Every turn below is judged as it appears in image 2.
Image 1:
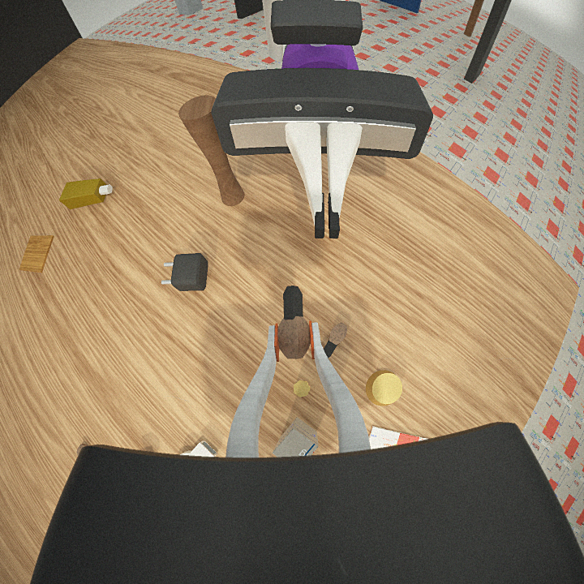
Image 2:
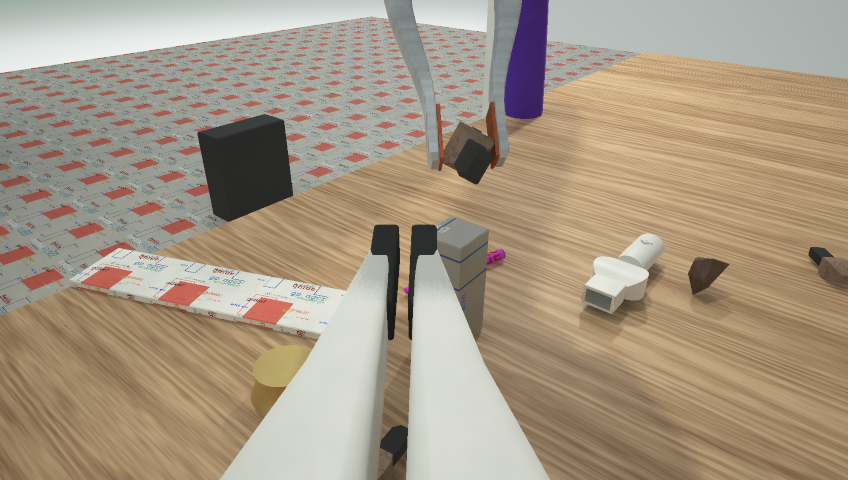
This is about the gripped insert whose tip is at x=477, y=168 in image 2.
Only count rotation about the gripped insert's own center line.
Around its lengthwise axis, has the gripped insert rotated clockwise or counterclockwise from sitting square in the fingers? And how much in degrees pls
30° clockwise
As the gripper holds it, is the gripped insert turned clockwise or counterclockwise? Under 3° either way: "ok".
clockwise
